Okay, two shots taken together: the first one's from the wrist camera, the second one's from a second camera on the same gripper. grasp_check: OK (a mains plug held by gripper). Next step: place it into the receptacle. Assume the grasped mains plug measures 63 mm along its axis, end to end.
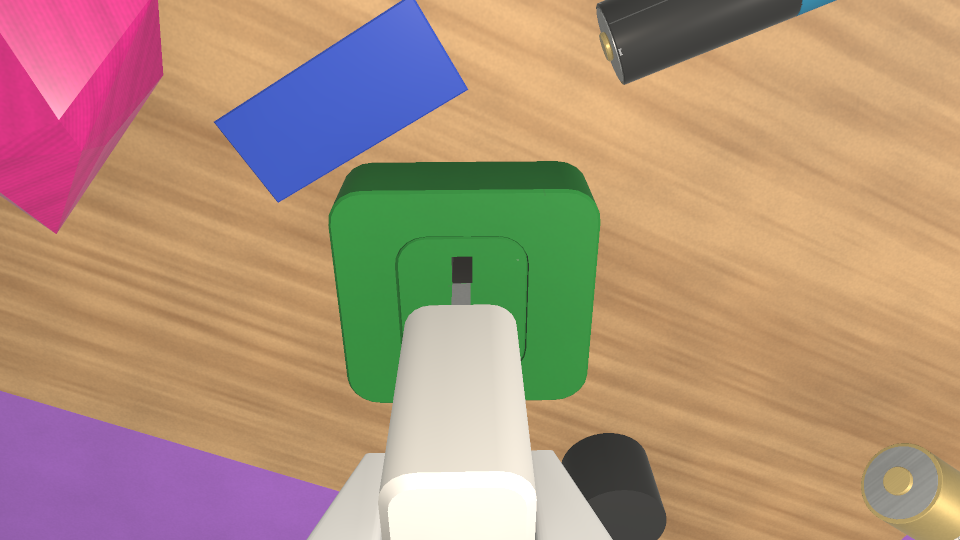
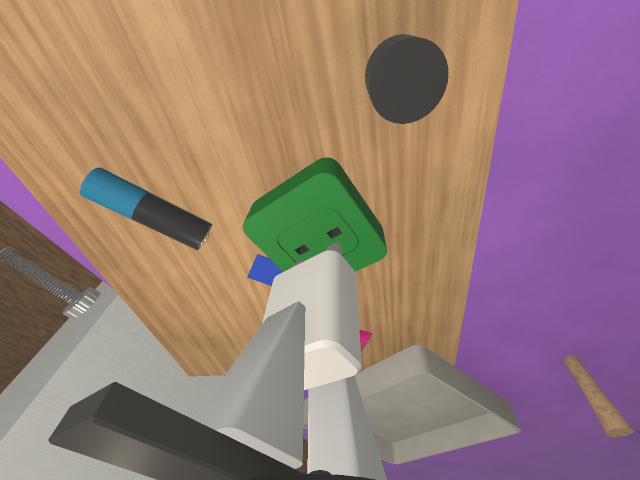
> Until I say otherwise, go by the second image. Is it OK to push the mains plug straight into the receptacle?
Yes. It's lined up and straight, so guide it straight in.
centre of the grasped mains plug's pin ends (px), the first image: (462, 335)
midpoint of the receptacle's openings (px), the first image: (463, 309)
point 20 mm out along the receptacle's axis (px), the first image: (462, 356)
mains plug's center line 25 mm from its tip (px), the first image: (461, 405)
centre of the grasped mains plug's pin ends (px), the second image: (316, 255)
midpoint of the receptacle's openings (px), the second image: (317, 241)
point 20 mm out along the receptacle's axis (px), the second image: (315, 266)
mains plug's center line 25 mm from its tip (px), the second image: (312, 291)
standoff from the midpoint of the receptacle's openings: 12 mm
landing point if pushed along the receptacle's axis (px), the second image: (317, 241)
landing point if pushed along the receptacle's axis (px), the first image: (462, 309)
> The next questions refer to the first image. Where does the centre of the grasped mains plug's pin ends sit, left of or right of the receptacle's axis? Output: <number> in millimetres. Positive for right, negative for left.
0
